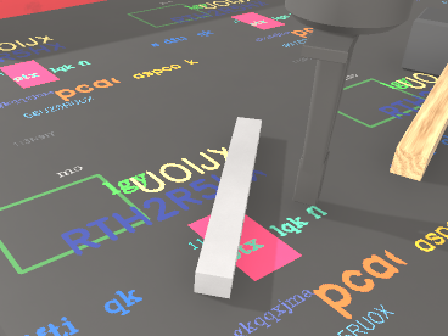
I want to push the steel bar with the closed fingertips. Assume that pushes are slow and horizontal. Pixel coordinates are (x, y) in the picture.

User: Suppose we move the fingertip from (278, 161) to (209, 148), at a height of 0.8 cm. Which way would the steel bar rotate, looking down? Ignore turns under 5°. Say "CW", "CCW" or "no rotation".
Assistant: CCW
